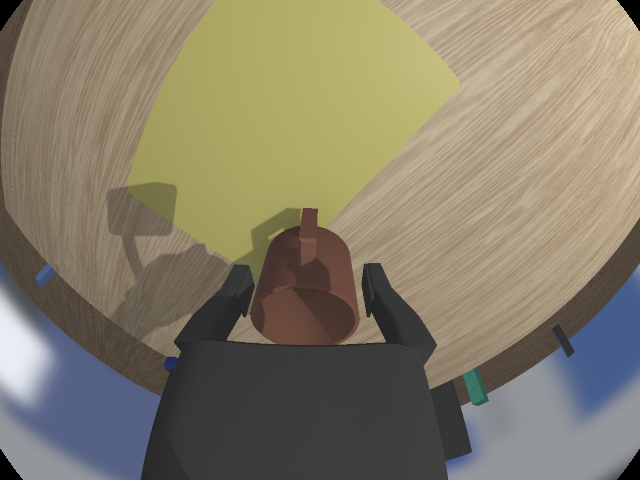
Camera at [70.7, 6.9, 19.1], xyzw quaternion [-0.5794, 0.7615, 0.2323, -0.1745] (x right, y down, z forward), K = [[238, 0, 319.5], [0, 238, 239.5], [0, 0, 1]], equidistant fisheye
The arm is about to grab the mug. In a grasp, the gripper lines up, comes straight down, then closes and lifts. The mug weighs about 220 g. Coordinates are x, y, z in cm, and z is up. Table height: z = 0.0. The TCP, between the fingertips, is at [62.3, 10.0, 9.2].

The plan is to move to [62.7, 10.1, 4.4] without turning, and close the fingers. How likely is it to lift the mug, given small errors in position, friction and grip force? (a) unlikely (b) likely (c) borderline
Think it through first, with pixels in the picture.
Open fingertips: [264, 226] and [351, 224]
Their height above the table: 4.4 cm
Way in: clear.
The fingers overlap it by 2.2 cm from their tips.
Width at the pads: 1.2 cm
Once gripped, the pads press on it head-on.
Weight: about 220 g
Center of mass: [307, 278], 6.0 cm horizontally from the middle of where it's gripped
The pads can hold that.
Answer: b
